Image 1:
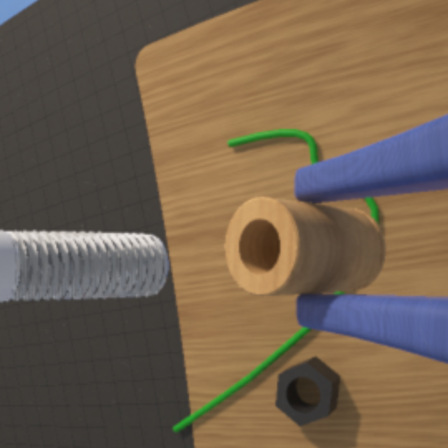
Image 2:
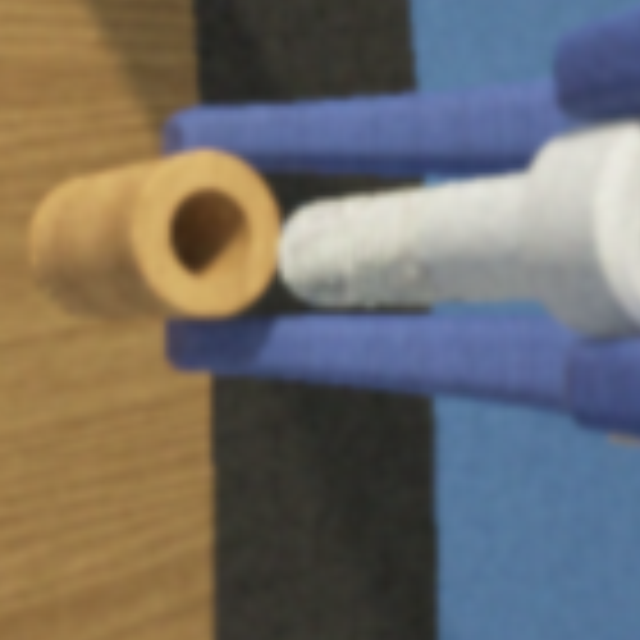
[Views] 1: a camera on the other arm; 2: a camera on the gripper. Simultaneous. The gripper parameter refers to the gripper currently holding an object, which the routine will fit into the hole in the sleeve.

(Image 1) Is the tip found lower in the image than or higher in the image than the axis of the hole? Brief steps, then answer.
Tip at (150, 265), hole at (259, 246)
Gap along the axis ≈ 25.7 mm
Pushed straight in, it lands at (255, 265)
Its miss has a component of 18.6 px down in the image
Scale that way ≈ 5.39 px/mm
Offset = 18.6 / 5.39 = 3.5 mm
Answer: Lower
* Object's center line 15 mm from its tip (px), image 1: (68, 265)
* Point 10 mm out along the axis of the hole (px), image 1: (222, 245)
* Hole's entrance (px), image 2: (210, 234)
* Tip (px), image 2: (322, 255)
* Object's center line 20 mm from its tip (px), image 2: (435, 245)
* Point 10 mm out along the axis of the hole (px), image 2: (252, 228)
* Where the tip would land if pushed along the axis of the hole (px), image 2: (203, 265)
